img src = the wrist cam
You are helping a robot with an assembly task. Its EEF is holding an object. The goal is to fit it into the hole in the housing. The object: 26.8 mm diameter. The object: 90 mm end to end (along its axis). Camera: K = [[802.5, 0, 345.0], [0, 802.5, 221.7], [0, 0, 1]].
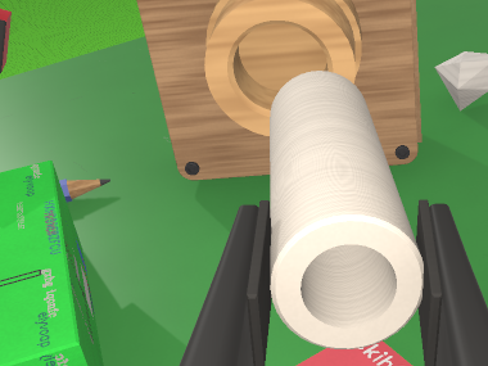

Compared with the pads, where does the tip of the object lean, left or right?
Left

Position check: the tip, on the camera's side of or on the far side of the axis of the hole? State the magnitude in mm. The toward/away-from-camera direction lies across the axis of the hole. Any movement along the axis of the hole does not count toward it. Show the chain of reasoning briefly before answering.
Tip at (319, 119), hole at (280, 71)
Gap along the axis ≈ 23.8 mm
Pushed straight in, it lands at (321, 82)
Its miss has a component of 5.2 px away from the camera
Scale that way ≈ 3.13 px/mm
Offset = 5.2 / 3.13 = 1.7 mm
Answer: 1.7 mm to the far side

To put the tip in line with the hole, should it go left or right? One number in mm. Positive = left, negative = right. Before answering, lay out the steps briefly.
Tip at (319, 119), hole at (280, 71)
Gap along the axis ≈ 23.8 mm
Pushed straight in, it lands at (321, 82)
Its miss has a component of 42.6 px right
Scale that way ≈ 3.4 px/mm
Offset = 42.6 / 3.4 = 12.5 mm
Answer: 12.5

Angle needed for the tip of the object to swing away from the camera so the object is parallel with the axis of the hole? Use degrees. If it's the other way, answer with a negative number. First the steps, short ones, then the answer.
Tip at (319, 119)
50 mm back along its center line: (332, 193)
If it were straight, that would be at (312, 223)
The difference has a component of 30.9 px towards the camera
At about 3.82 px/mm, that's 30.9 / 3.82 = 8.1 mm
Its back end leans asin(8.1 / 50) = 9° that way, so its tip points away from the camera
Answer: -9

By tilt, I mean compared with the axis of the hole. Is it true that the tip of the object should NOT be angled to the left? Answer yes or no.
yes

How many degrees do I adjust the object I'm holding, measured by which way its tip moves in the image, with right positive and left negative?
4°

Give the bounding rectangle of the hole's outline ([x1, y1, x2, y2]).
[232, 25, 327, 114]

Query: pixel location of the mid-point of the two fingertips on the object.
(344, 236)

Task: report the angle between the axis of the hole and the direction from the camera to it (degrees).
24

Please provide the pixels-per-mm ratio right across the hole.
3.4

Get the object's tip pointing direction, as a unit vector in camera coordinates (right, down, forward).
[-0.09, -0.43, 0.90]

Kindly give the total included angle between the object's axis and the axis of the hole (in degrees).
10
